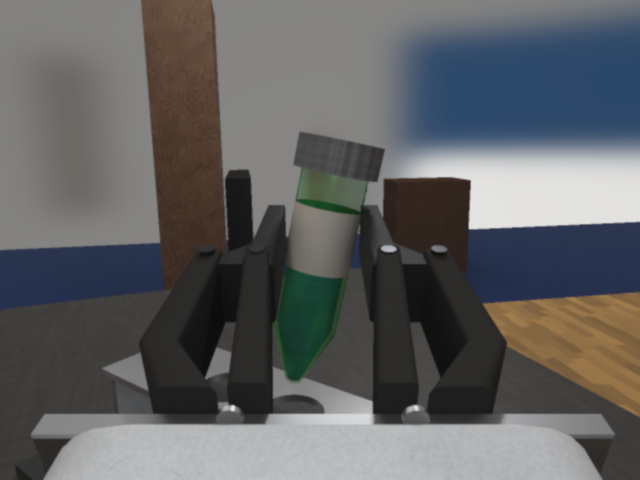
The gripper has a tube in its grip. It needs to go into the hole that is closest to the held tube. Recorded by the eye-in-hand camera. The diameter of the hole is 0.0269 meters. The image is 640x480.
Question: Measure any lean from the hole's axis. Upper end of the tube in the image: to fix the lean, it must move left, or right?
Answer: left
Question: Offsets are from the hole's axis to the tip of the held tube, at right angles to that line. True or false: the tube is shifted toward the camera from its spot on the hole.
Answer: False
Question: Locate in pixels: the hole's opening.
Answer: [291, 411]
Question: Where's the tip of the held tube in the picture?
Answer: [293, 379]
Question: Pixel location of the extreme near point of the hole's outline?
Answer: [291, 431]
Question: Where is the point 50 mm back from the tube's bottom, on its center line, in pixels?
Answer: [317, 262]
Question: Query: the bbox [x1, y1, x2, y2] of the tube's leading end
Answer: [285, 375, 300, 383]
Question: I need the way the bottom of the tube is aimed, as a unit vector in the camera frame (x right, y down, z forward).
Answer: [-0.20, 0.96, 0.18]
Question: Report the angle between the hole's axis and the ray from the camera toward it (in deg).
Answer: 59°
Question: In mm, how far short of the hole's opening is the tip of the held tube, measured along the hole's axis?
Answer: 12 mm
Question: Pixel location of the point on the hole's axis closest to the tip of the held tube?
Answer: [290, 383]
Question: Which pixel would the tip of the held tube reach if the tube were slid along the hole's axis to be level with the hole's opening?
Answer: [293, 406]
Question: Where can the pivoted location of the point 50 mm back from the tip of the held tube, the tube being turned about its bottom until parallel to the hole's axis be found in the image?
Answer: [290, 260]
